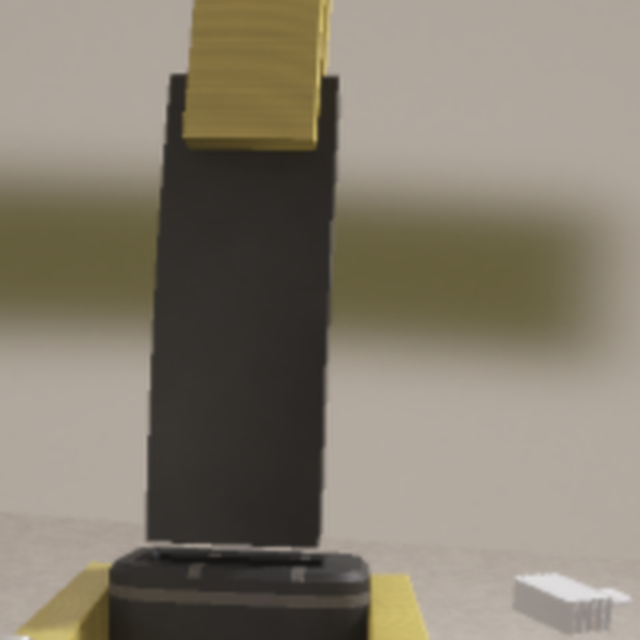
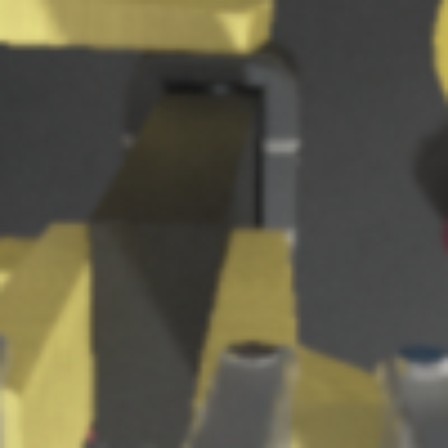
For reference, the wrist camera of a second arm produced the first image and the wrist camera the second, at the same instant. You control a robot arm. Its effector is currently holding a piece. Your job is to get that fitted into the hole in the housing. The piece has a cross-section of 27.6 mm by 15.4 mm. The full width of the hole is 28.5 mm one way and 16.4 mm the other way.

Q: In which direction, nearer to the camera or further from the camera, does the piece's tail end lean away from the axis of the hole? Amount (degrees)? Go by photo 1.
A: 0°
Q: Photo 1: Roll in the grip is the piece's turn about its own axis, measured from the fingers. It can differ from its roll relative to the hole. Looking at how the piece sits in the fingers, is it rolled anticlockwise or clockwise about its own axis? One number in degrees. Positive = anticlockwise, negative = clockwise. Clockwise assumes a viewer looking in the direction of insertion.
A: 0
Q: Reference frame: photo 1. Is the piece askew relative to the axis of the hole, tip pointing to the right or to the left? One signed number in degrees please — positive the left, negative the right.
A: 0
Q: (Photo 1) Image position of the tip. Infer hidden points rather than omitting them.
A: (236, 540)
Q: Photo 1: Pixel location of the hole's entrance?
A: (234, 557)
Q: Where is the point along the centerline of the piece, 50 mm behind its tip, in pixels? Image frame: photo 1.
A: (249, 237)
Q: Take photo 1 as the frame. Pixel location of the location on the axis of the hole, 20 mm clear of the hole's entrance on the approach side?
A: (237, 435)
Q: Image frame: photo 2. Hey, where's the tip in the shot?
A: (209, 175)
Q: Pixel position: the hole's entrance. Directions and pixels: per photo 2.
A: (210, 169)
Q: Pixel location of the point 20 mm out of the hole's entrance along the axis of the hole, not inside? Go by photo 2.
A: (200, 200)
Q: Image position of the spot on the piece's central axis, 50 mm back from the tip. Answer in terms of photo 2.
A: (178, 269)
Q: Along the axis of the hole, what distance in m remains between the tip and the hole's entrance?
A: 0.0028 m
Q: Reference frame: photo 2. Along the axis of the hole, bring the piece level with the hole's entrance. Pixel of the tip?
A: (210, 171)
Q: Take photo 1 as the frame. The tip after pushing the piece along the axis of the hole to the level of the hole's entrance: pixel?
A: (236, 557)
